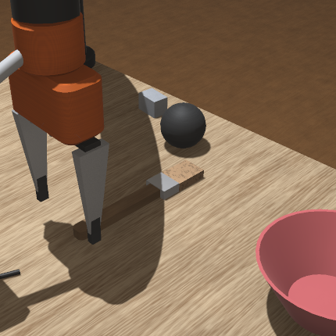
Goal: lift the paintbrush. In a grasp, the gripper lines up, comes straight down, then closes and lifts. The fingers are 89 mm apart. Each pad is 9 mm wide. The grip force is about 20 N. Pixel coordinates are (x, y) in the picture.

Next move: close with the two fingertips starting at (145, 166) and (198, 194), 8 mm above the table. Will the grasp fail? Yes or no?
No
